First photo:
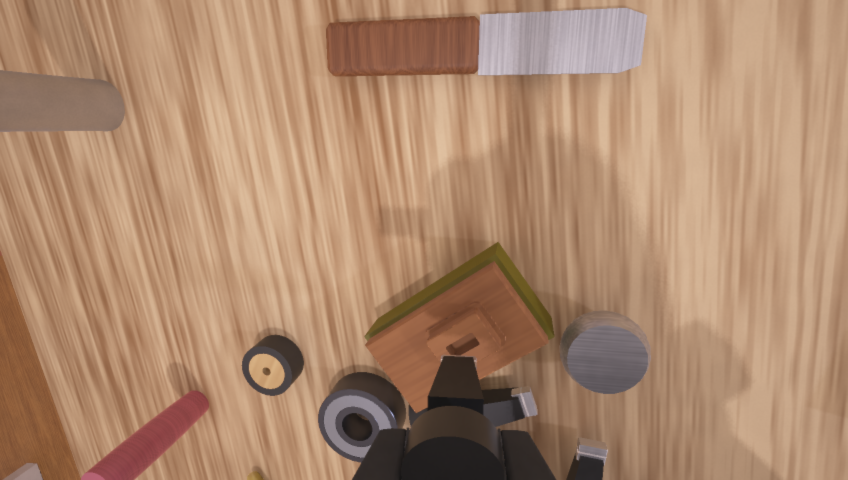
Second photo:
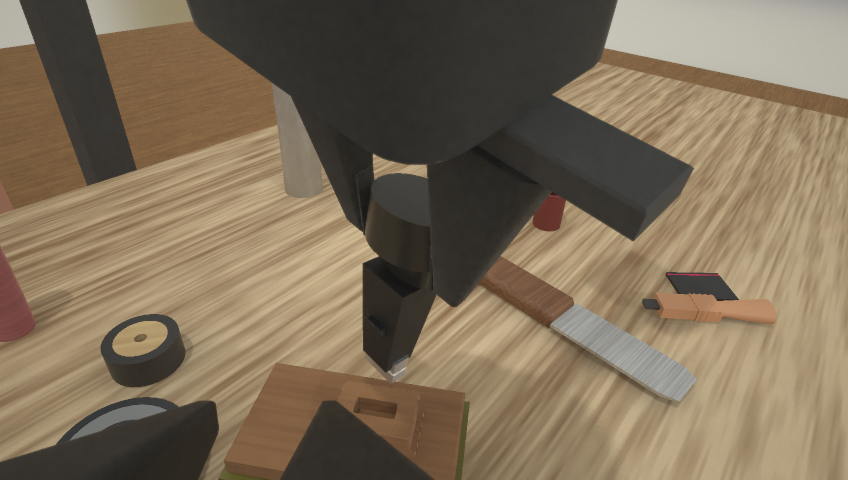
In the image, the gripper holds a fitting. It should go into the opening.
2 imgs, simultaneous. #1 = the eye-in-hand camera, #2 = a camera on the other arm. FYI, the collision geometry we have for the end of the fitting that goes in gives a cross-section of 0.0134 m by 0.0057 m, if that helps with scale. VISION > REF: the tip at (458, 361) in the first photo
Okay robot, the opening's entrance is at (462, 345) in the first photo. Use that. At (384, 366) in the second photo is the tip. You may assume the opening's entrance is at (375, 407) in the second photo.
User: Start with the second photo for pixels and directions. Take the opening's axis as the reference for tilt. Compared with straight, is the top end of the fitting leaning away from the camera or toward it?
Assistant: Toward

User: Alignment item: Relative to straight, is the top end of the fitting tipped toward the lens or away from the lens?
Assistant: The top end is tipped 2° toward the lens.

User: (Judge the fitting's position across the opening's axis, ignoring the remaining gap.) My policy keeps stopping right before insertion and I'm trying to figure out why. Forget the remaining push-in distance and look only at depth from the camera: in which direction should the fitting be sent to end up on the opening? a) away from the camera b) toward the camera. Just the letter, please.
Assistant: b

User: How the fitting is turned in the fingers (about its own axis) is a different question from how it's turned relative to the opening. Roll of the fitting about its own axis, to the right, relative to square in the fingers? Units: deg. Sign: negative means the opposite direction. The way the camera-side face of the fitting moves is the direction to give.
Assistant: -1

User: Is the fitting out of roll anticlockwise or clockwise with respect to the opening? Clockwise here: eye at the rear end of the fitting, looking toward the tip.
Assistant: Clockwise

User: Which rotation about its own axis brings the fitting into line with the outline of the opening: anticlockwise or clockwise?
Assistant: Anticlockwise

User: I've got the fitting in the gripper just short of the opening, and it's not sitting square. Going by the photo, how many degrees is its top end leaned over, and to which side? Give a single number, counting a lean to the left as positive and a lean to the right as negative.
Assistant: -8°

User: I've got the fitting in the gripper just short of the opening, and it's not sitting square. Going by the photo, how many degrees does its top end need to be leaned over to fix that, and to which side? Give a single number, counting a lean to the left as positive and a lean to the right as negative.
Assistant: 8°
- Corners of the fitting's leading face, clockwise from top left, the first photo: (442, 354), (475, 356), (475, 369), (442, 367)
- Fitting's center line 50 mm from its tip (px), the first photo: (453, 442)
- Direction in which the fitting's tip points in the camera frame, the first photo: [0.10, -0.17, 0.98]
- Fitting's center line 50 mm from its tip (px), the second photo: (409, 240)
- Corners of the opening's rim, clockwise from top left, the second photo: (357, 396), (398, 403), (394, 419), (352, 412)
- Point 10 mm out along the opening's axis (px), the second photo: (375, 388)
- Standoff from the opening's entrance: 19 mm
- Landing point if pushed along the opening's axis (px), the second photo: (384, 404)
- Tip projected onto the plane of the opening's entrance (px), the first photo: (464, 339)
